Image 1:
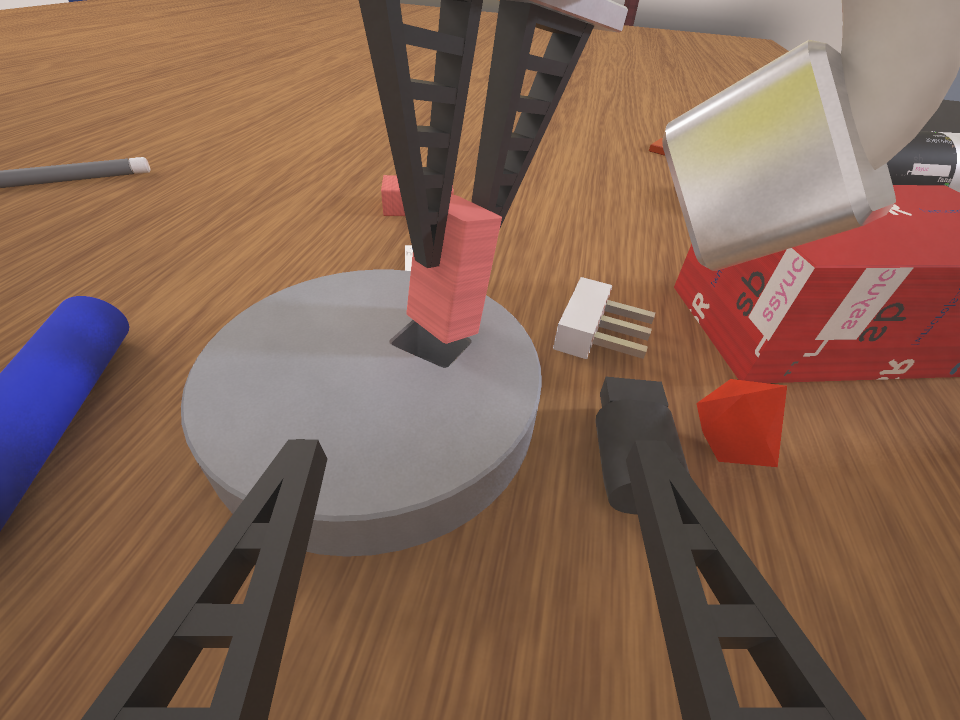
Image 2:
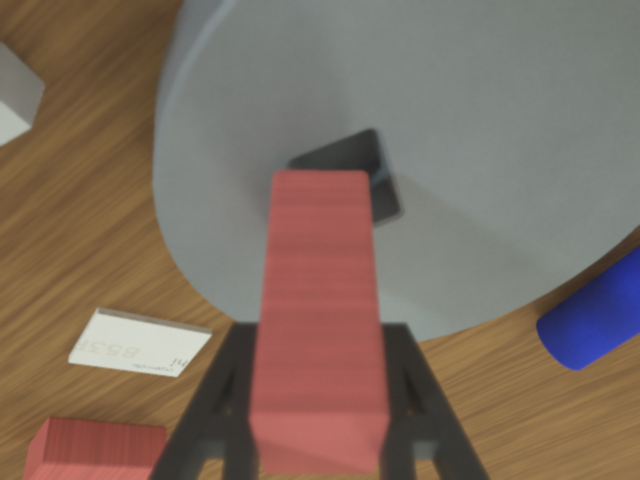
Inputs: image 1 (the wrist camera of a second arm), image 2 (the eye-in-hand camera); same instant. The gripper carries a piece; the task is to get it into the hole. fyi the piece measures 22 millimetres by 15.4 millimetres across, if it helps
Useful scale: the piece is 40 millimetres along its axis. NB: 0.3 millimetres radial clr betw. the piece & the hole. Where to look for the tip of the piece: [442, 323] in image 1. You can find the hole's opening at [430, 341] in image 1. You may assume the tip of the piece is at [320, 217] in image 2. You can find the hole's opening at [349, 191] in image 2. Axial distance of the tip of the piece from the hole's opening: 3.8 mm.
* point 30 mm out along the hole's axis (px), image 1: [428, 264]
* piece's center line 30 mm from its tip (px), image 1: [455, 238]
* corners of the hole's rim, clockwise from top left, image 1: [389, 342], [417, 318], [471, 340], [446, 367]
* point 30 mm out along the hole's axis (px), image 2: [400, 330]
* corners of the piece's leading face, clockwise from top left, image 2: [272, 170], [368, 171], [360, 256], [280, 256]
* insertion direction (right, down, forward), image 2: [-0.20, -0.71, 0.67]
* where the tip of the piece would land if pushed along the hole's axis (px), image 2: [316, 202]
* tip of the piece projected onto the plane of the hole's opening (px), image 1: [442, 331]

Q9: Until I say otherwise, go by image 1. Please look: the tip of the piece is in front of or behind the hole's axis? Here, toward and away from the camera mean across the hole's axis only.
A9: behind

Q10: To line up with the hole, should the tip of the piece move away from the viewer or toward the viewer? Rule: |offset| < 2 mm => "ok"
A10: toward

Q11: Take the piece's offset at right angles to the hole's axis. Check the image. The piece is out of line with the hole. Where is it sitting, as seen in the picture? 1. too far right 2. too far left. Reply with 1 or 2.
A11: 1

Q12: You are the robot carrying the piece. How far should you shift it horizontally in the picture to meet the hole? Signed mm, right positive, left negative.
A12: -3.9 mm

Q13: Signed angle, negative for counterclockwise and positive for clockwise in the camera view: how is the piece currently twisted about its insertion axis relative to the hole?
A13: 18.5°

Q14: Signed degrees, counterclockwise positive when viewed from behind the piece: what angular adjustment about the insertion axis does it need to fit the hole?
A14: +18.5

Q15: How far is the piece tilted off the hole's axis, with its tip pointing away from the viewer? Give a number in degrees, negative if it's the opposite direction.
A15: -9.0

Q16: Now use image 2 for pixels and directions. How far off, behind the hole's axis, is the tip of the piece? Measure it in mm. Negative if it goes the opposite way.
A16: 0.1
